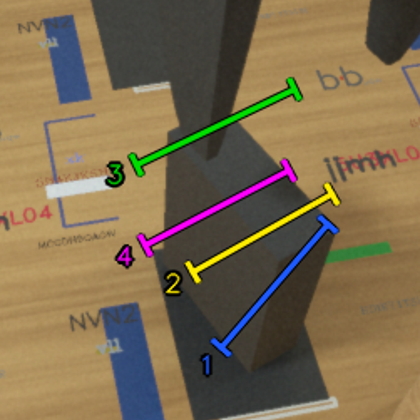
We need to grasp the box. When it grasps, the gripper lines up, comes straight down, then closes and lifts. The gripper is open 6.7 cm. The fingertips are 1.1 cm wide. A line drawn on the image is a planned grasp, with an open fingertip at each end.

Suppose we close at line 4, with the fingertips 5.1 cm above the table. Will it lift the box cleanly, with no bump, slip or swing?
Yes.
